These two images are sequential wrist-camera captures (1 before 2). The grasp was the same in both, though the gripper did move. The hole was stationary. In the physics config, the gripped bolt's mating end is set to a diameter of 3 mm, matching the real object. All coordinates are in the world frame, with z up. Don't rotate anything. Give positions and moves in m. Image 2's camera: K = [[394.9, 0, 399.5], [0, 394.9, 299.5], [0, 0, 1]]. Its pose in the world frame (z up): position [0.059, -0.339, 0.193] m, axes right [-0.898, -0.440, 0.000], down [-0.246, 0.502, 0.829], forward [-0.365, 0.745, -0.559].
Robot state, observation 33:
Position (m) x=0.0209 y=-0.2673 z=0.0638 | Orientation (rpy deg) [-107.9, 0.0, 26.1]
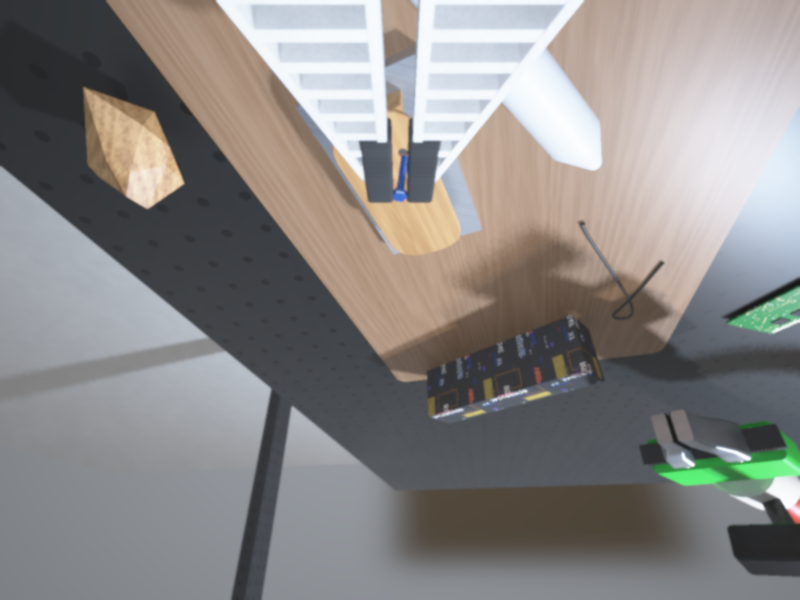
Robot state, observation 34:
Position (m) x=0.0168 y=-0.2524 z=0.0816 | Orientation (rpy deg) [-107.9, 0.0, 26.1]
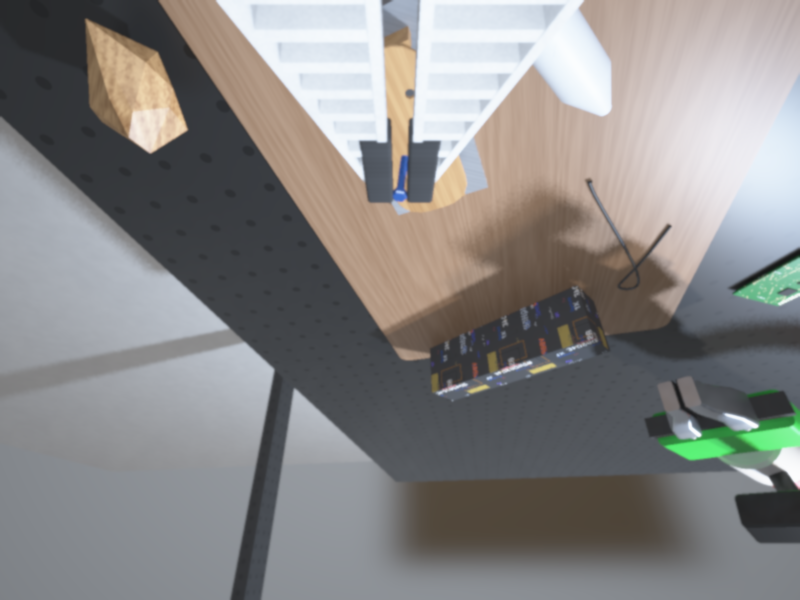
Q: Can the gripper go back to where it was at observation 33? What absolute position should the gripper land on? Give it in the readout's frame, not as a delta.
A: x=0.0209 y=-0.2673 z=0.0638
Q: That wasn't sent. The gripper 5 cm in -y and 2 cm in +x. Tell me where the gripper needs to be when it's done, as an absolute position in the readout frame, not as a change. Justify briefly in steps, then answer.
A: Now at x=0.0168 y=-0.2524 z=0.0816
Move by x=0.0200 y=-0.0500 z=0.0000
x: 0.0168 + 0.0200 = 0.0368
y: -0.2524 - 0.0500 = -0.3024
z: 0.0816 + 0.0000 = 0.0816
Answer: x=0.0368 y=-0.3024 z=0.0816
